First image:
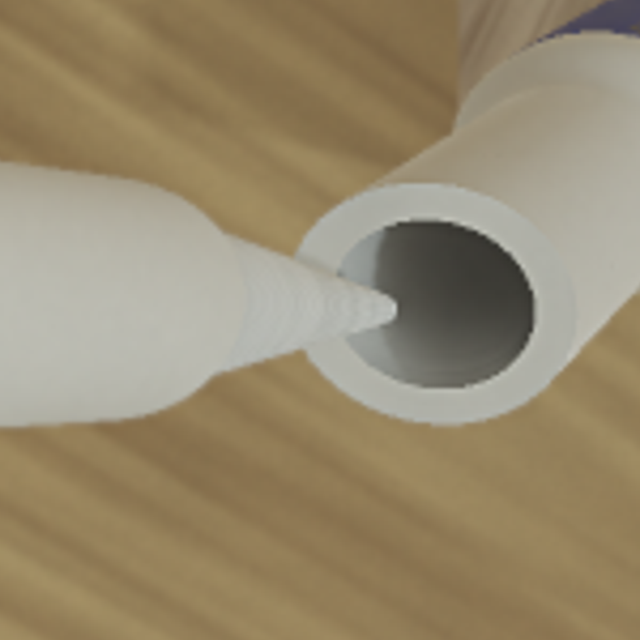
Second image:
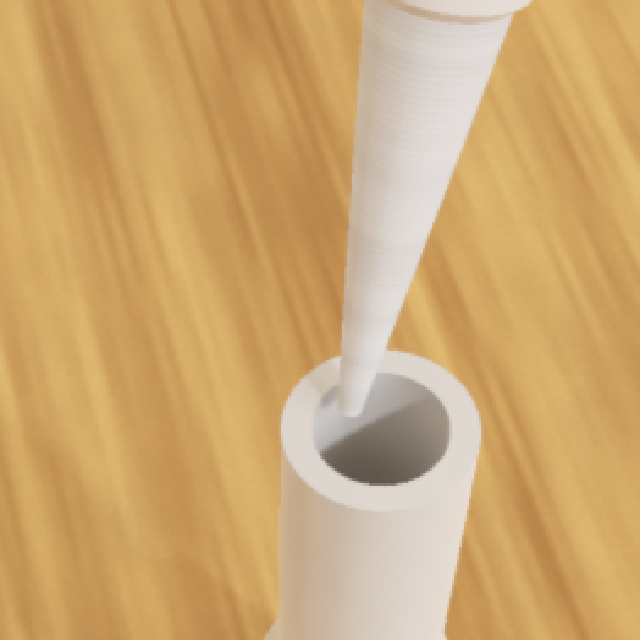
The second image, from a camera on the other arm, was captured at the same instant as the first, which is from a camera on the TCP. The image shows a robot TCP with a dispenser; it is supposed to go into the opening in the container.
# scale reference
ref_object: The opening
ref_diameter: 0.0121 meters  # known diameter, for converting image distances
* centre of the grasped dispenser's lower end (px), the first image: (378, 309)
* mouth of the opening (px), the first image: (435, 305)
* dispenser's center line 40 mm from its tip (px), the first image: (71, 297)
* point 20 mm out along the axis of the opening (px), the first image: (328, 393)
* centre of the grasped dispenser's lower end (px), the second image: (349, 408)
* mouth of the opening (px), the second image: (380, 428)
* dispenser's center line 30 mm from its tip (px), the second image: (423, 70)
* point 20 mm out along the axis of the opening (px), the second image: (397, 260)
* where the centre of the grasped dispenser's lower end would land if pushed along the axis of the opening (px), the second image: (348, 412)
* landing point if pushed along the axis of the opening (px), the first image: (381, 307)
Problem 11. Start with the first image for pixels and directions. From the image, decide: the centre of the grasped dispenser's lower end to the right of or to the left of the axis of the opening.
left
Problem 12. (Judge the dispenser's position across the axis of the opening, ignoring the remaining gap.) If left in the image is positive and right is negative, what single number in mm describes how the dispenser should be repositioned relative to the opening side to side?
-3.2 mm
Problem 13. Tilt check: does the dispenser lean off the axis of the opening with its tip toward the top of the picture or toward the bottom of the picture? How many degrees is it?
down, 16°
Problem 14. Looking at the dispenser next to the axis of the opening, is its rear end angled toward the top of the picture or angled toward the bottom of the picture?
up
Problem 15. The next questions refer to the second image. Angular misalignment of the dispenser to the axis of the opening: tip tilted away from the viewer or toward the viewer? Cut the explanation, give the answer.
toward
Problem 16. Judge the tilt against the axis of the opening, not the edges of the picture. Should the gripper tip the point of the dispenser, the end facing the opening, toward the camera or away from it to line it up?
Away from it
